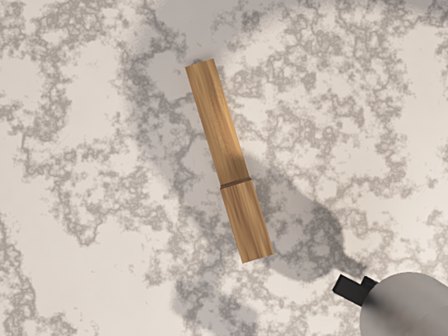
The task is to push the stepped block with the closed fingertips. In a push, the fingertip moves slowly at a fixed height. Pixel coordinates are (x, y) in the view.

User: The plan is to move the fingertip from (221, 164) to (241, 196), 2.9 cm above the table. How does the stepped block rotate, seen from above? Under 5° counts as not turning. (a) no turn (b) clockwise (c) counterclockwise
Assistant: a

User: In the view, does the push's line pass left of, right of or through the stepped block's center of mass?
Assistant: Through it

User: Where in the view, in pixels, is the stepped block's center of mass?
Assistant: (236, 187)
